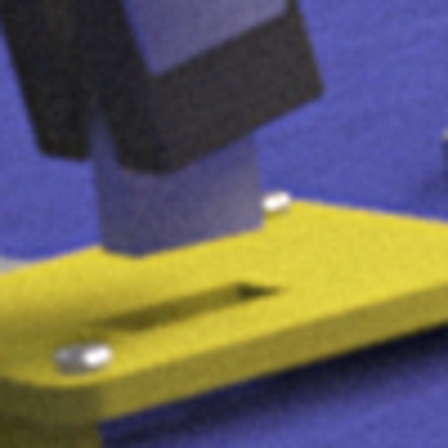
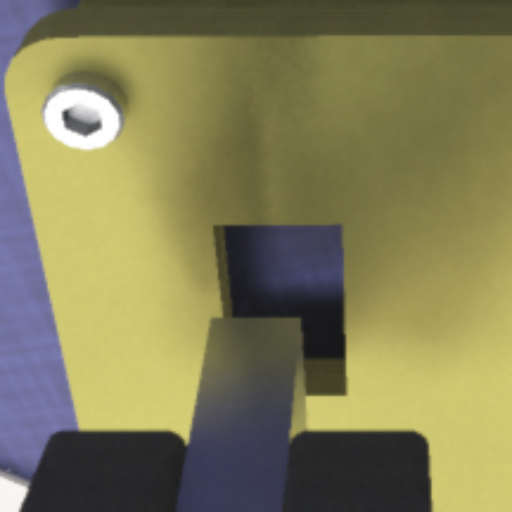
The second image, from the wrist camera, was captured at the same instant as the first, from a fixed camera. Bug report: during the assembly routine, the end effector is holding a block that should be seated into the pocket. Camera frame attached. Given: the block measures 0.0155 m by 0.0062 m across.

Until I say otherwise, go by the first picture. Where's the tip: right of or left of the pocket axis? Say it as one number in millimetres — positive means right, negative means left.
0.6
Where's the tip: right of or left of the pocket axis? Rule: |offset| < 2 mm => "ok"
ok
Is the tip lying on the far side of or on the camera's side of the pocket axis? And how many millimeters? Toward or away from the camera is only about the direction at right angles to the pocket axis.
0.8 mm to the camera's side
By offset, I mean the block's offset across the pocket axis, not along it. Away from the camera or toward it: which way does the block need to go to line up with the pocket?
away
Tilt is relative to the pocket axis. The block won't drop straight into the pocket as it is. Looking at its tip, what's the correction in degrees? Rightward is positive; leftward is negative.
+1.6°
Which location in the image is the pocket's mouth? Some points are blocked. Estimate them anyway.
x=186, y=307
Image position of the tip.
x=184, y=241
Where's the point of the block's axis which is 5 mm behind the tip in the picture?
x=178, y=192
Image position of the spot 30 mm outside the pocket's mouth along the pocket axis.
x=144, y=10
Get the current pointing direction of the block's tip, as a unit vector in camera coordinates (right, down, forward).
[0.11, 0.99, 0.08]
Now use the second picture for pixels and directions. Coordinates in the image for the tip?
x=262, y=389
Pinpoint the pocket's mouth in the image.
x=283, y=315
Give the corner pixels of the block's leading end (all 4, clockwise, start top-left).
x=211, y=316, x=300, y=316, x=309, y=455, x=228, y=455
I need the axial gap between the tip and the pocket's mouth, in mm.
6.7
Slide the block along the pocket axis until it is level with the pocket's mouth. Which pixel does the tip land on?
x=271, y=316
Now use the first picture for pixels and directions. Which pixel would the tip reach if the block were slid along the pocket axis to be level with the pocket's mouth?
x=193, y=307
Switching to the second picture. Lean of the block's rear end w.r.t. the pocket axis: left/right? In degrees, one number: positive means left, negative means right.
0.3
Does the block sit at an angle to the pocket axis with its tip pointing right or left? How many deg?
0.3° right
